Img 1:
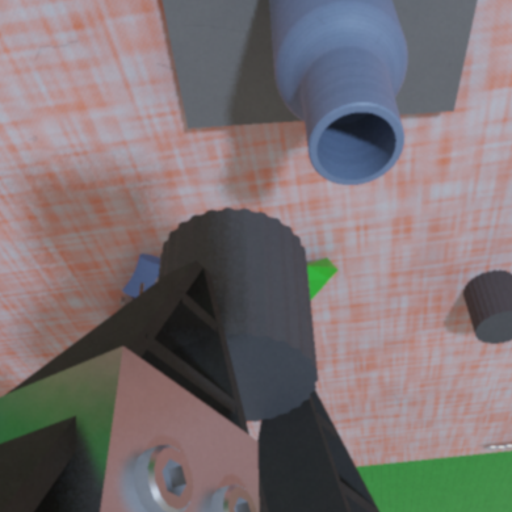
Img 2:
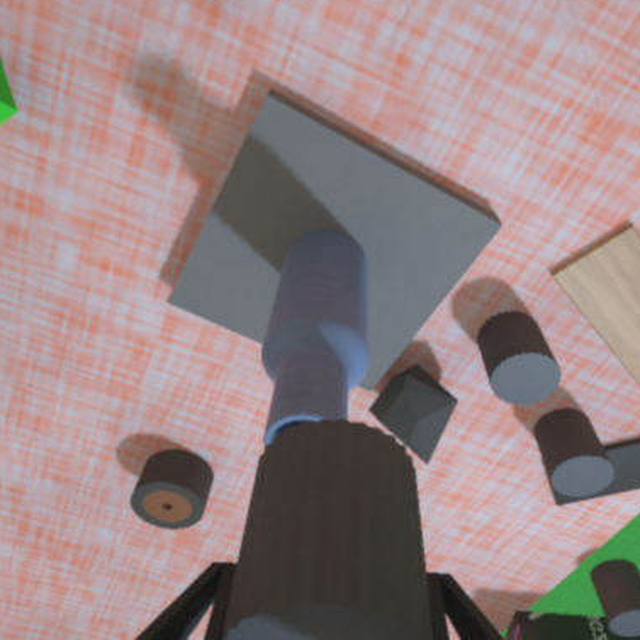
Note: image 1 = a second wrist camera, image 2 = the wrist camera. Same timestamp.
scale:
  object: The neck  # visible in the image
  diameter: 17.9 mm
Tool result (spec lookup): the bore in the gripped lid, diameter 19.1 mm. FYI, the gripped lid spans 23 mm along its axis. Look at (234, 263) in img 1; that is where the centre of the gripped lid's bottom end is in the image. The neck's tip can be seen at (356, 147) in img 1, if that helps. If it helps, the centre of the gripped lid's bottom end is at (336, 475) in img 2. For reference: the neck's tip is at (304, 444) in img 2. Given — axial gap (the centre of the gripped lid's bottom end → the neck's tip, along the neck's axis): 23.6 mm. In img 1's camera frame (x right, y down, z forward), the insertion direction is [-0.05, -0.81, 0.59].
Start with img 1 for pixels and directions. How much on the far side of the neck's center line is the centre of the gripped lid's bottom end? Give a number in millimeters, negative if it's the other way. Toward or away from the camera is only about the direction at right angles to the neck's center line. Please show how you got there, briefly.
Img 1: leading end at (234, 263), neck at (356, 147)
Img 2: leading end at (336, 475), neck at (304, 444)
Let g be the gap along the axis, d the offset away from img 1's camera, and s the offset to the right in img 1
s ≈ -23.1 mm
In img 1 it looks 13.1 mm out along the axis: 0.6 g + 0.79 d + 0.13 s = 13.1
In img 2 it looks 3.8 mm out along the axis: 0.77 g - 0.21 d + 0.6 s = 3.8
Solving: g = 23.6 mm, d = 2.5 mm
Answer: 2.5
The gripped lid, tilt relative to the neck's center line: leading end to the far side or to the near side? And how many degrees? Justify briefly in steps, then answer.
If it were straight, the gripped lid would be seen about 46° from end-on
It's seen about 46° from end-on
Its tail end leans 46 - 46 = 0°
Answer: 0 degrees
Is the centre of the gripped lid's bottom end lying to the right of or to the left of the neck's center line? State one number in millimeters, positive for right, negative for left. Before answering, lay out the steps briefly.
Leading end at (234, 263), neck at (356, 147)
Gap along the axis ≈ 23.6 mm
Pushed straight on, it lands at (234, 172)
Its miss has a component of 123.5 px left
Scale that way ≈ 5.36 px/mm
Offset = 123.5 / 5.36 = 23.0 mm
Answer: -23.0
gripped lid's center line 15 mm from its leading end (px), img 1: (234, 336)
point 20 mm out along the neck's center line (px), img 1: (371, 222)
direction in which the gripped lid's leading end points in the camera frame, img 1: [-0.05, -0.81, 0.59]
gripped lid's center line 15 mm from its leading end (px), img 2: (331, 581)
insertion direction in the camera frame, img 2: [0.02, -0.46, 0.89]
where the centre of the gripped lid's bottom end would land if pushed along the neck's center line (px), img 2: (341, 366)
